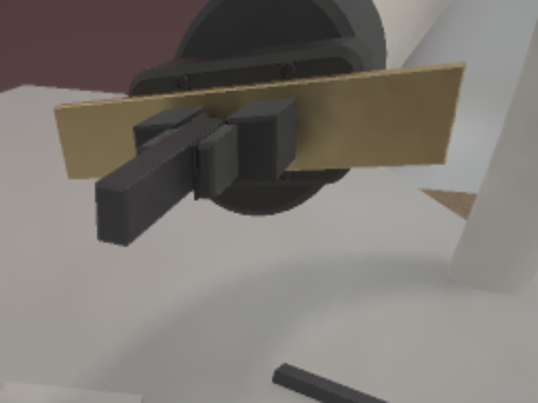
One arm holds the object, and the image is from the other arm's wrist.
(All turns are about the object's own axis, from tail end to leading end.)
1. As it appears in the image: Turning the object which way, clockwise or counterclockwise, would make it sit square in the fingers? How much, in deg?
10 degrees counterclockwise

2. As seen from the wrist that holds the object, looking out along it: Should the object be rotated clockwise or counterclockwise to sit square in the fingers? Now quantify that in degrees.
10 degrees clockwise

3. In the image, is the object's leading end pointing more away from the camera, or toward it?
Toward

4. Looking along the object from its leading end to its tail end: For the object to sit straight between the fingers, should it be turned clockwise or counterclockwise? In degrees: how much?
10 degrees counterclockwise

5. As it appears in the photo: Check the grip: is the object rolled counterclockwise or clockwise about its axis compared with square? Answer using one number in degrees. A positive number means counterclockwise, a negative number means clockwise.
-10
